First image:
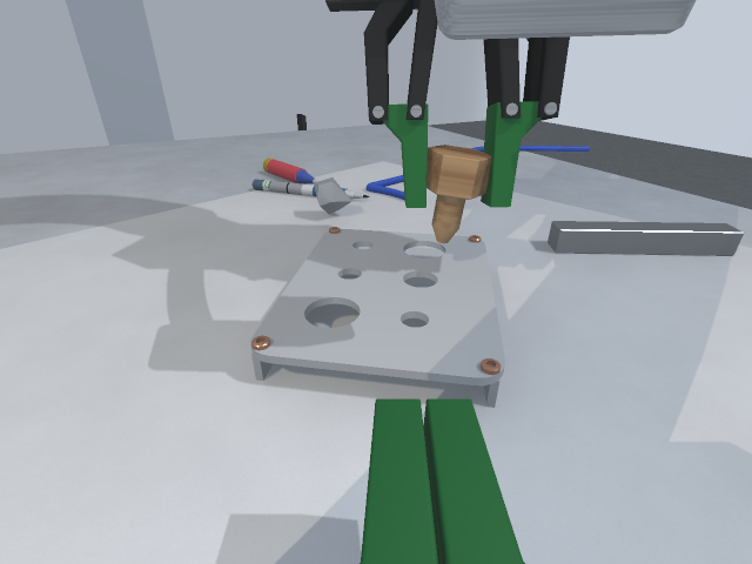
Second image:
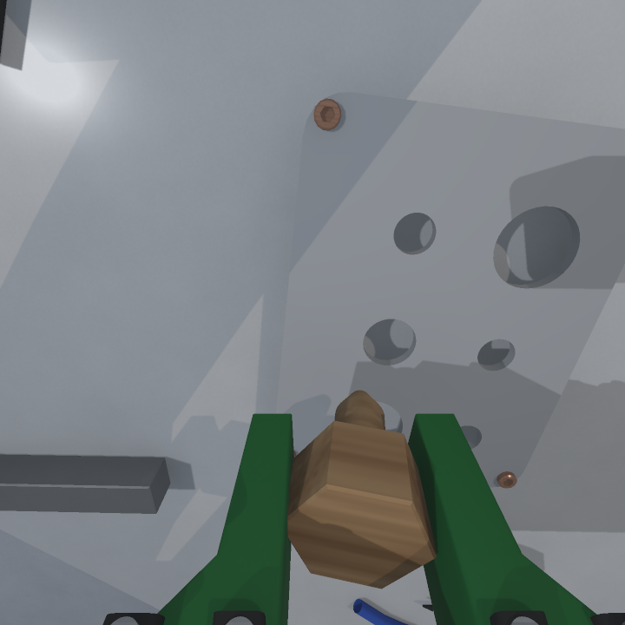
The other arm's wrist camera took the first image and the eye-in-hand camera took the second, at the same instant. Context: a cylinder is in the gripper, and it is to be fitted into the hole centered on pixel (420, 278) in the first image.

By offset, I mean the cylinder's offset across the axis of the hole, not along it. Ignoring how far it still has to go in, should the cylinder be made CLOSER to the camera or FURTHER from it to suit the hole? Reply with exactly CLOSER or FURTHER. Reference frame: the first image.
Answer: CLOSER

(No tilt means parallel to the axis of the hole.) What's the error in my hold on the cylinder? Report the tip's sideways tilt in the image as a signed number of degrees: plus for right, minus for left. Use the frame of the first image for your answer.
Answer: -6°

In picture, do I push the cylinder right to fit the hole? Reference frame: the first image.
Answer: No

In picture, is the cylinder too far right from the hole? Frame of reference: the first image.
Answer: Yes
